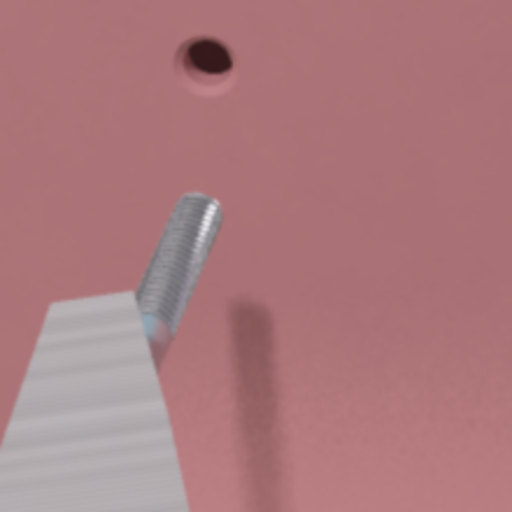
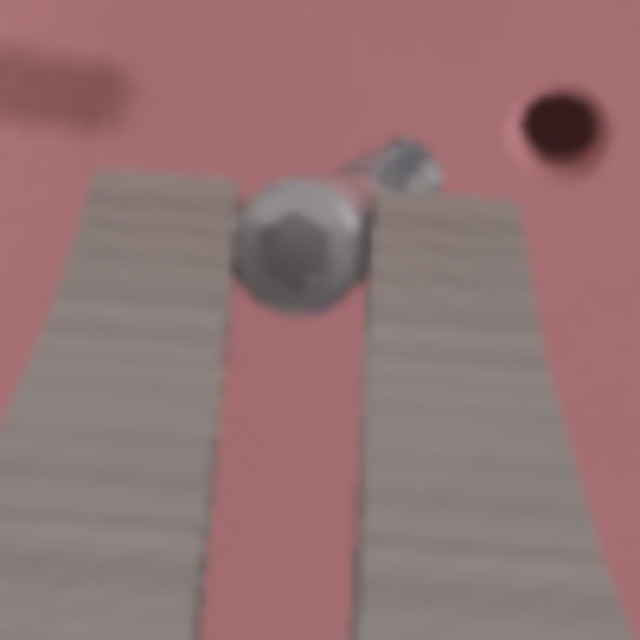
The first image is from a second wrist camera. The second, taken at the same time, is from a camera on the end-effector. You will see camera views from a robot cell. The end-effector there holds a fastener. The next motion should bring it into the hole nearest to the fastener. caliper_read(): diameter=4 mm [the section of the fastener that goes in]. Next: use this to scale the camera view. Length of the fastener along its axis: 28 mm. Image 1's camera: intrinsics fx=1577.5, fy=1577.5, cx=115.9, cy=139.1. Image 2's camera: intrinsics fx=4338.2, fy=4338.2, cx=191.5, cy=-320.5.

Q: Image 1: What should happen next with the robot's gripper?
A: Swing the fastener's back end 11° closer to the camera, pivoting on its leading end. Move the fastener 4 mm left and 7 mm closer to the camera. Then guide it straight in.
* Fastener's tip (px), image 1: [200, 210]
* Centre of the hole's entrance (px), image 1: [206, 66]
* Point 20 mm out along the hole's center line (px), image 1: [154, 178]
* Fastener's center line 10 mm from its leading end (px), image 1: [164, 293]
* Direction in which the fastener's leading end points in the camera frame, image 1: [0.31, -0.58, 0.76]
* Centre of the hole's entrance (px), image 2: [558, 132]
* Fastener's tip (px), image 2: [404, 176]
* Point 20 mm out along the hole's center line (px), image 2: [558, 228]
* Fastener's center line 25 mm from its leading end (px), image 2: [306, 242]
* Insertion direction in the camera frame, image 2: [0.08, -0.13, 0.99]
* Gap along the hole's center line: 11 mm
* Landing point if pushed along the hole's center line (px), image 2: [411, 126]
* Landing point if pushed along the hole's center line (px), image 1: [224, 149]

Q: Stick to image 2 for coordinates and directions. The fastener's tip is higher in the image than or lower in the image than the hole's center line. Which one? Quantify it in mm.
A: 0 mm
